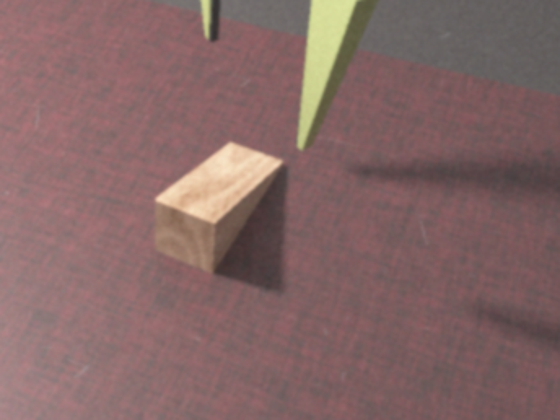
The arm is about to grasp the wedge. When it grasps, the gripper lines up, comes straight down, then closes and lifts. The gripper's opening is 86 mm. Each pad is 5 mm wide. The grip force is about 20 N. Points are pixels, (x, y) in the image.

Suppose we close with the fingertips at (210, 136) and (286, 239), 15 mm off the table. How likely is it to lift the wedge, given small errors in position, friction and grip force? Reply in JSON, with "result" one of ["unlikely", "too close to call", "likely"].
{"result": "unlikely"}
